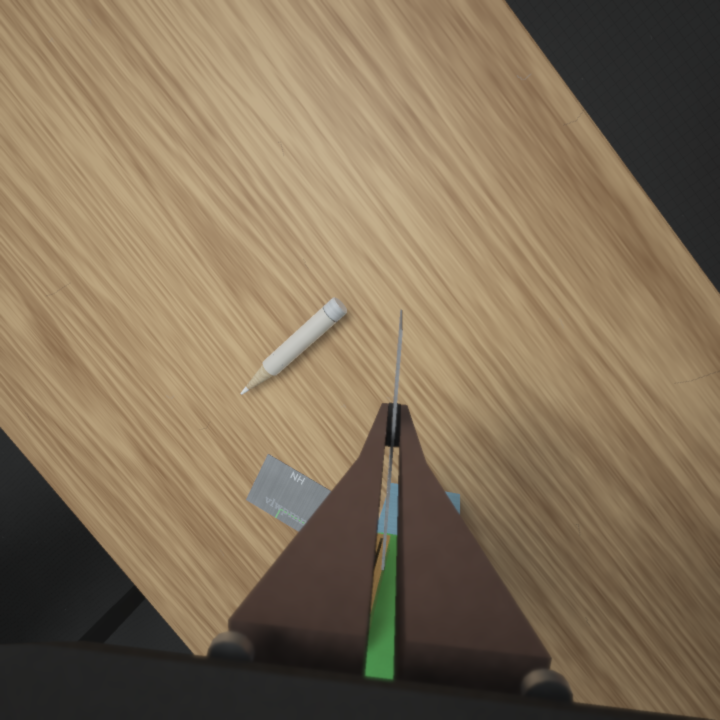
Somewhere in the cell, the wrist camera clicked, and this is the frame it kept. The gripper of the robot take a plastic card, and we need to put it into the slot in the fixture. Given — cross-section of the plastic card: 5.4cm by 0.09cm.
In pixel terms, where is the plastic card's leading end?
(385, 523)
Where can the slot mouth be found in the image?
(370, 577)
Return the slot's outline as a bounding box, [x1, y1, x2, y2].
[354, 538, 383, 627]
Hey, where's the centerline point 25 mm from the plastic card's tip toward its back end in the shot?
(389, 469)
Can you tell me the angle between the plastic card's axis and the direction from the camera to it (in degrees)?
55
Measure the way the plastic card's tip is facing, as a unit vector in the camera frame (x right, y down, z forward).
[-0.06, 0.97, 0.24]
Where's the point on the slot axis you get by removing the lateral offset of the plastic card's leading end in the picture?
(374, 520)
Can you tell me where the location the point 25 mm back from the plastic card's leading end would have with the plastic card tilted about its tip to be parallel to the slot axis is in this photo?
(389, 469)
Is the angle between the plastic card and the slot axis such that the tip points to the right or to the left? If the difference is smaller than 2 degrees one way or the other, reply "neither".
neither
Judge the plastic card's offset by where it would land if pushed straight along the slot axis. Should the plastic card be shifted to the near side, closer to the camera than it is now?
No
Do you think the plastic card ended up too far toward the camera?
Yes
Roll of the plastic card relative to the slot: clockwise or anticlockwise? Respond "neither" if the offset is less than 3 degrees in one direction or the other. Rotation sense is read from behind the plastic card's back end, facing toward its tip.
anticlockwise
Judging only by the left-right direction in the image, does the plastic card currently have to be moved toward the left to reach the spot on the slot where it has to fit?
Yes
